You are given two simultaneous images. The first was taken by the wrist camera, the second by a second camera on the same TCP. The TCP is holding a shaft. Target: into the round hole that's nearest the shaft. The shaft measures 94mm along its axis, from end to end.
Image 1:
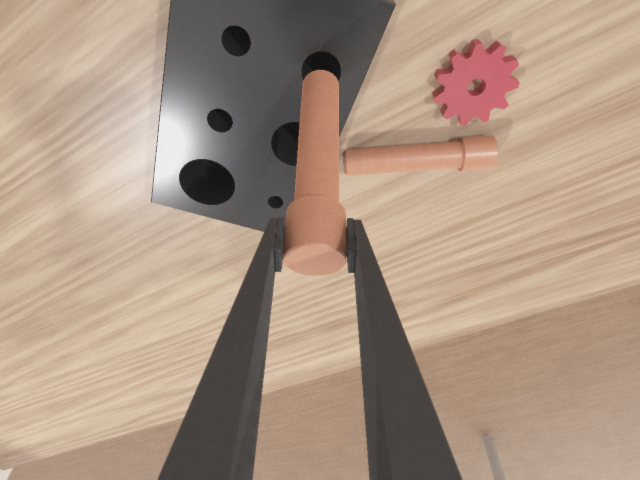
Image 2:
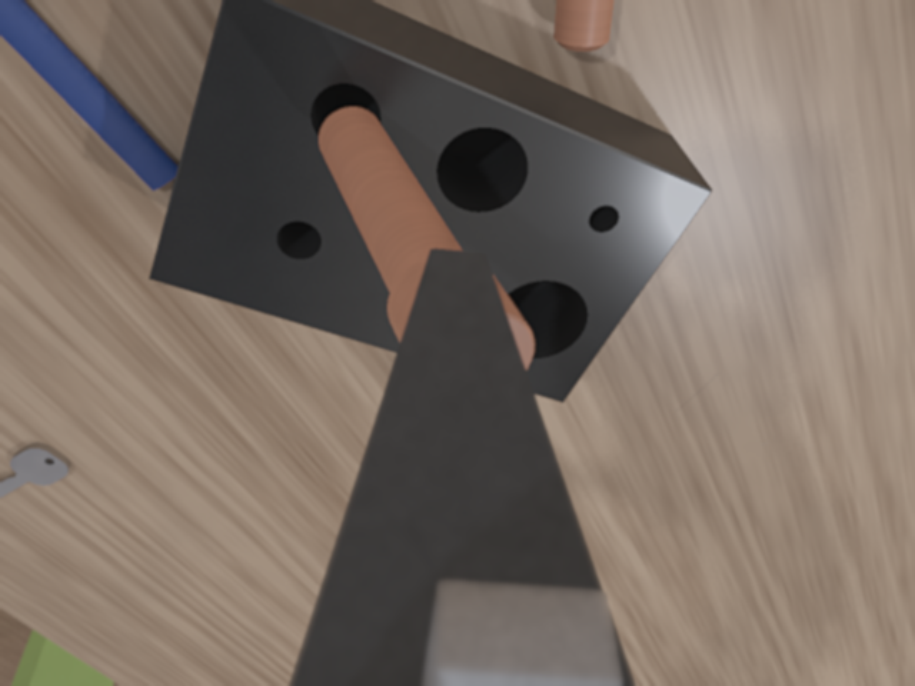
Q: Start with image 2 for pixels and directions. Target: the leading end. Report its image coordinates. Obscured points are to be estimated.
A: [349, 135]
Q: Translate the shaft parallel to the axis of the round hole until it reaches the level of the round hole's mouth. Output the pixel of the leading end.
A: [350, 118]
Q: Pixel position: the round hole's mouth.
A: [346, 117]
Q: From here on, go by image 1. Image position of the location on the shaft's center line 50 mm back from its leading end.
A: [317, 164]
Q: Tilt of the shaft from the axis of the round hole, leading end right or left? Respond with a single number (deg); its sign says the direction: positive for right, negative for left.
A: 1
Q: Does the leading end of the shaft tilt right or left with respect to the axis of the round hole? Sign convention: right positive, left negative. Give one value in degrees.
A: 1
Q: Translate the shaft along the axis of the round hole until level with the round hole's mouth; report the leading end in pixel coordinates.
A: [320, 74]
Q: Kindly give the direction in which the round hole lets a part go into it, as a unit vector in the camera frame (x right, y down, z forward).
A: [0.01, -0.67, 0.74]
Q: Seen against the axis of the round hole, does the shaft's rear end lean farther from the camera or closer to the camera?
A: Farther
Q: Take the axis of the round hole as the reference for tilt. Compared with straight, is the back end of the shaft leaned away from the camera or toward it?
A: Away from the camera
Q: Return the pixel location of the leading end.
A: [320, 83]
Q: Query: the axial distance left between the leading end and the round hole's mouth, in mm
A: 11.1 mm
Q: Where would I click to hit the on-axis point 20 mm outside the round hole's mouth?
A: [321, 88]
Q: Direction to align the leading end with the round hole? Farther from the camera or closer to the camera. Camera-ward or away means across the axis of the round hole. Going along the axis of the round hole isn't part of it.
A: Closer
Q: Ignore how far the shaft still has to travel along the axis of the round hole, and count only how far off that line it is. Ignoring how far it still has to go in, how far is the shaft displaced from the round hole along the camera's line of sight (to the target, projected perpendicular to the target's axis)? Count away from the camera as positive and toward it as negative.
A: +1.1 mm
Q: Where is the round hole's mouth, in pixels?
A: [321, 72]
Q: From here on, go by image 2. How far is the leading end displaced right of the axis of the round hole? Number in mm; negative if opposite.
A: 1.1
